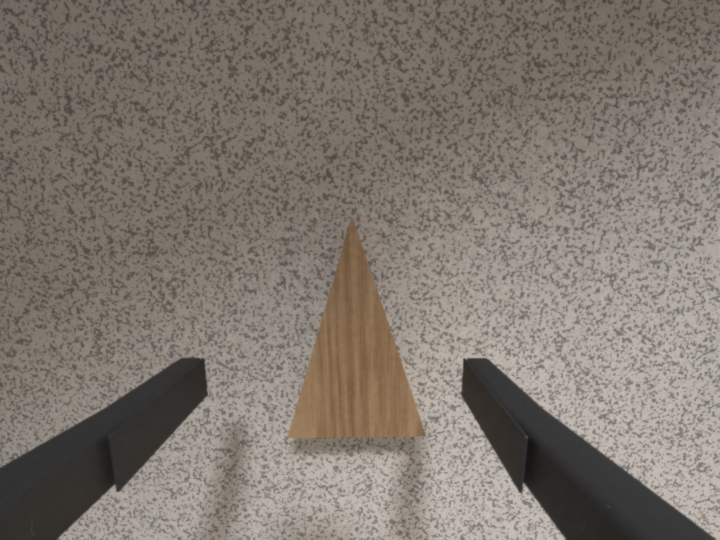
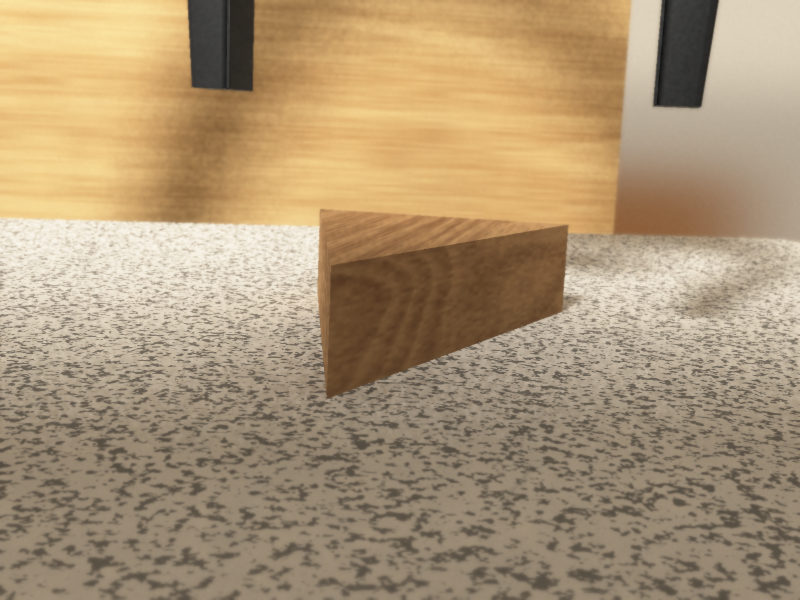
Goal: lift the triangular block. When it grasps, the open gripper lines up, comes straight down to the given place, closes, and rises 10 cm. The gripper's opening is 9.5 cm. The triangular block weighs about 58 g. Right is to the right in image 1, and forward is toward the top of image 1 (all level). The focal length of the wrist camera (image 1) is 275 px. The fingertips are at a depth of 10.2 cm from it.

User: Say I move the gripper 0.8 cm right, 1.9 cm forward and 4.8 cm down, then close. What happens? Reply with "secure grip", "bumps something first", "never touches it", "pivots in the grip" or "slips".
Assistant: secure grip
